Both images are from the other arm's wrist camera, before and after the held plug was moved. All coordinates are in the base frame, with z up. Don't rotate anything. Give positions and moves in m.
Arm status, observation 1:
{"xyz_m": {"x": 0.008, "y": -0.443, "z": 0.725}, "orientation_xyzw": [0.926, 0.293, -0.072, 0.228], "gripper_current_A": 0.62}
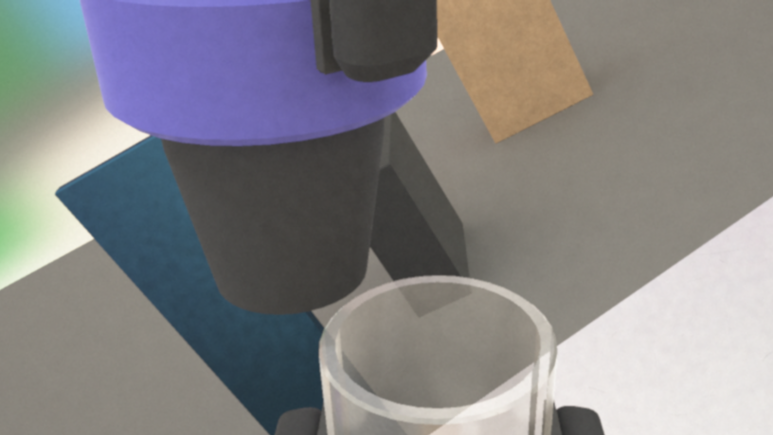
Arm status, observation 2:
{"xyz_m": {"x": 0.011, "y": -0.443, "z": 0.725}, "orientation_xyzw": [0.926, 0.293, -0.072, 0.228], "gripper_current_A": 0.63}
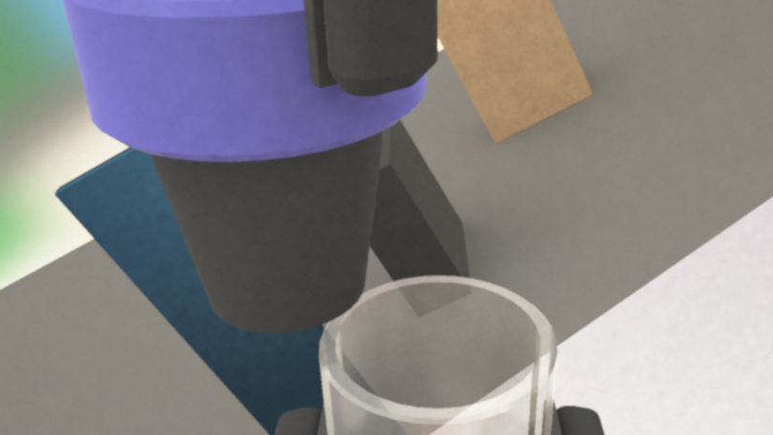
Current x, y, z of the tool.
{"x": 0.011, "y": -0.443, "z": 0.725}
